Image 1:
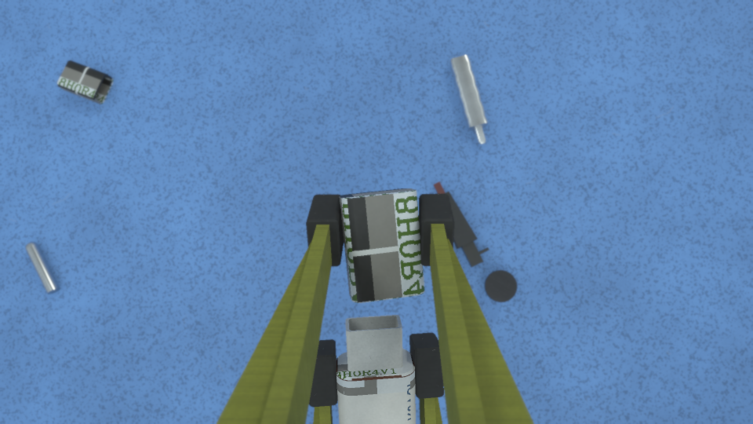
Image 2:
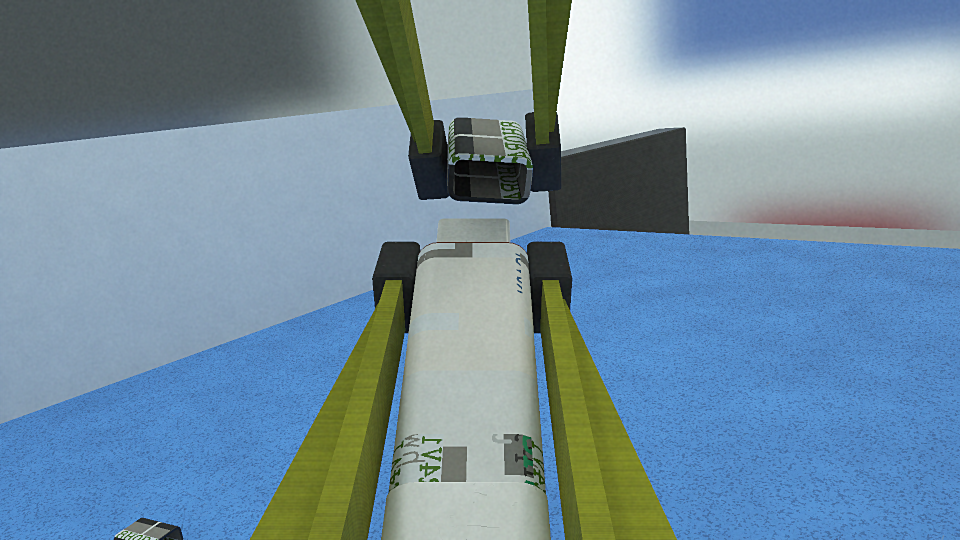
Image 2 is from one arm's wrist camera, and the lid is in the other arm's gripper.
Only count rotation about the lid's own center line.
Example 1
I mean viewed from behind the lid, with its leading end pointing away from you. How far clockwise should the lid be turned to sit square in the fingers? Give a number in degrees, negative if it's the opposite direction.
10

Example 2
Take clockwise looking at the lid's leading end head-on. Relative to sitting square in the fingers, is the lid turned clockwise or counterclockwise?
Clockwise
